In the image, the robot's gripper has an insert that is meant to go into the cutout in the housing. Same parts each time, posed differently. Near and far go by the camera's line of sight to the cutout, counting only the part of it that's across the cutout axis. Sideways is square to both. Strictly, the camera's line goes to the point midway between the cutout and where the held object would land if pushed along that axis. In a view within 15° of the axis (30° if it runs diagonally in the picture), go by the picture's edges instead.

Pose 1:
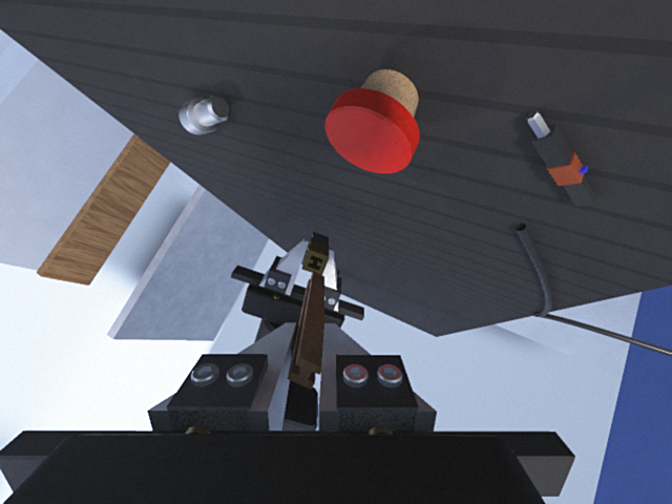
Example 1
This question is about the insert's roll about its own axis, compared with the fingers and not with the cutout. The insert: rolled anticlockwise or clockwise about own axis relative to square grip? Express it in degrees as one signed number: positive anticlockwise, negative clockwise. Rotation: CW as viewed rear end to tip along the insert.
-27
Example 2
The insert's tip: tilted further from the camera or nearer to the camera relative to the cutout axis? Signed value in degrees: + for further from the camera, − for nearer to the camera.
4
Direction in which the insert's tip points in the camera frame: [-0.03, -0.21, 0.98]

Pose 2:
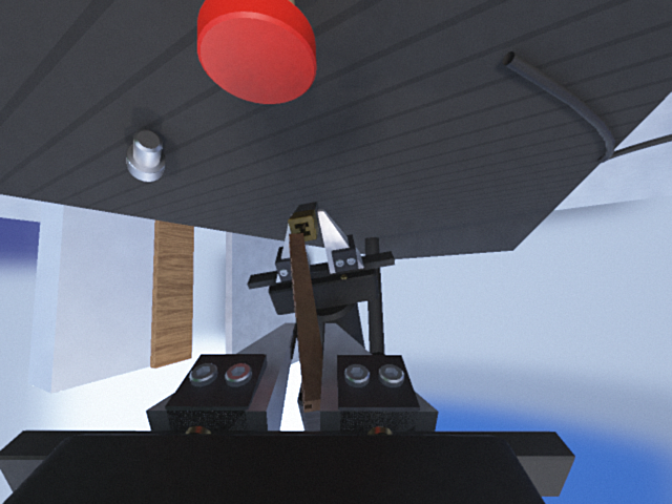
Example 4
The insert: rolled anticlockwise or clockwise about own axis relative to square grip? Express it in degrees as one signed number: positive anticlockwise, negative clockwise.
-5
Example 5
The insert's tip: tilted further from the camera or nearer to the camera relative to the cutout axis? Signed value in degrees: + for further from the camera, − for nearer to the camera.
-15
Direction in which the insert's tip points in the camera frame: [-0.19, -0.62, 0.76]
